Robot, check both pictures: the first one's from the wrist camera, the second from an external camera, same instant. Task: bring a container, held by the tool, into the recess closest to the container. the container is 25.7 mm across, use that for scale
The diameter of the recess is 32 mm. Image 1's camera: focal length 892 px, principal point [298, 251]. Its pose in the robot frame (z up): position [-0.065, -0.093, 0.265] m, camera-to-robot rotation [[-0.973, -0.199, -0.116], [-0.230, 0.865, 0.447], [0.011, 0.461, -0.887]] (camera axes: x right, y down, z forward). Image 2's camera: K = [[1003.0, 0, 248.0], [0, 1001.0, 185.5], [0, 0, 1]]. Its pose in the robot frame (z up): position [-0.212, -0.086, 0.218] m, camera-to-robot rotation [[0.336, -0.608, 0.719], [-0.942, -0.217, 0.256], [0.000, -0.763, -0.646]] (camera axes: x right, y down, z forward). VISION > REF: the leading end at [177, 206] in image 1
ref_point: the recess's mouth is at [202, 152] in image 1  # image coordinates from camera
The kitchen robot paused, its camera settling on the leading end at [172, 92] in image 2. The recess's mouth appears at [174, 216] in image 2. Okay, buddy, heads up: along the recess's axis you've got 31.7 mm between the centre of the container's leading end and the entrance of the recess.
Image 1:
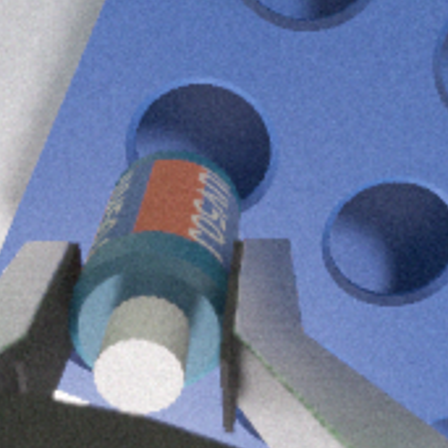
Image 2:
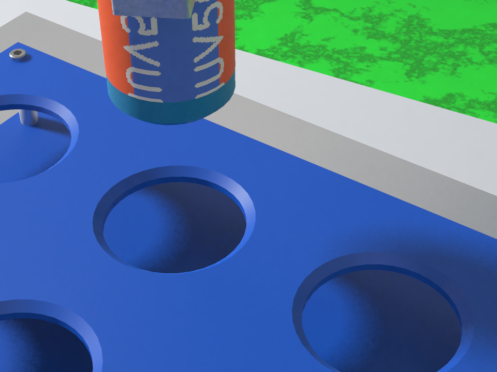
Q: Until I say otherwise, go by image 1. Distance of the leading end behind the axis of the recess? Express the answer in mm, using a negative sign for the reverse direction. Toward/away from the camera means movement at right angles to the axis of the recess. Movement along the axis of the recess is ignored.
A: 0.0

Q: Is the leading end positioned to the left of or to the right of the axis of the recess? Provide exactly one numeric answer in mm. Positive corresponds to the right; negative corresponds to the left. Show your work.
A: Leading end at [177, 206], recess at [202, 152]
Gap along the axis ≈ 31.7 mm
Pushed straight in, it lands at [192, 149]
Its miss has a component of 10.8 px to the left
Scale that way ≈ 4.34 px/mm
Offset = 10.8 / 4.34 = 2.5 mm
Answer: -2.5

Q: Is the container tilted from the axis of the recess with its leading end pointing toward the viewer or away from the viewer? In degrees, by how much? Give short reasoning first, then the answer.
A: If it were straight, the container would be seen about 25° from end-on
It's seen about 25° from end-on
Its rear end leans 25 - 25 = 0°
Answer: 0°

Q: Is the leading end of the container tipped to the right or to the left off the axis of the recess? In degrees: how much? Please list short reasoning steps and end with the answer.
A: Leading end at [177, 206]
50 mm back along its center line: [146, 343]
If it were straight, that would be at [140, 343]
The difference has a component of 5.3 px to the right
At about 6.68 px/mm, that's 5.3 / 6.68 = 0.8 mm
Its rear end leans asin(0.8 / 50) = 1° that way, so its leading end points to the left
Answer: Left, 1°

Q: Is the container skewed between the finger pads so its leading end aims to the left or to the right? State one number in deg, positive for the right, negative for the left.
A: -1

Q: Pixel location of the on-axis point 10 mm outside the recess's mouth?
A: [198, 168]

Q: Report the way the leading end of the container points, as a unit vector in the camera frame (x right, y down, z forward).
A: [-0.03, -0.46, 0.89]

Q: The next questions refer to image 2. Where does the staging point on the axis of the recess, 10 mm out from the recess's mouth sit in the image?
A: [172, 181]

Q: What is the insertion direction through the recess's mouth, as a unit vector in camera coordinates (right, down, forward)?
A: [0.00, 0.76, 0.65]

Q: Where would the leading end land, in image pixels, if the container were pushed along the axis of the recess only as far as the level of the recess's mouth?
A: [179, 209]
